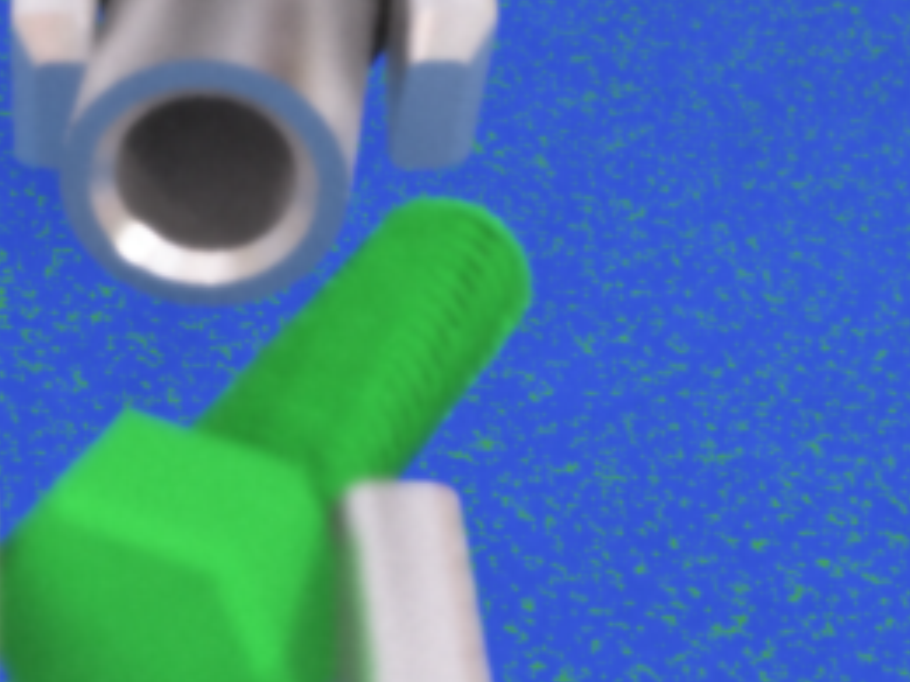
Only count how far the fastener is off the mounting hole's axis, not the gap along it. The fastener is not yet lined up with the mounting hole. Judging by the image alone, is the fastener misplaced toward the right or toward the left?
Toward the right
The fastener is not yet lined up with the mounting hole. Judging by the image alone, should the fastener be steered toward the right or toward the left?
Toward the left
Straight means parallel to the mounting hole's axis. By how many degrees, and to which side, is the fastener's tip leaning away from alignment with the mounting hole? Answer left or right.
19 degrees, right
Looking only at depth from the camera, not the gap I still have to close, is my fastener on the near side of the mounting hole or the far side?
It's on the near side.
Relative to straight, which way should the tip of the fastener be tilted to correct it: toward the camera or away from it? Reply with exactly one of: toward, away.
toward
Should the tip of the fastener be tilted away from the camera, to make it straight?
No
